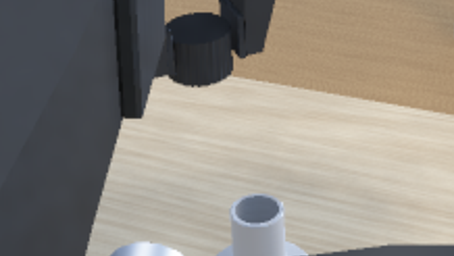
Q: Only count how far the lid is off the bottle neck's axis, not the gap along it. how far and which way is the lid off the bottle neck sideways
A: 14 mm left
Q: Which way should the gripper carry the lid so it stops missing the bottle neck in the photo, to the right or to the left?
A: It should carry it to the right.
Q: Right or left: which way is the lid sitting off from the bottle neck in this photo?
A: left
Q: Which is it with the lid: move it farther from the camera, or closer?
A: Move it closer to the camera, 39 mm.
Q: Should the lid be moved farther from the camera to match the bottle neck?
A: No
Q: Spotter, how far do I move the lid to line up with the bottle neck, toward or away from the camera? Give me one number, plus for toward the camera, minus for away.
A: +39 mm
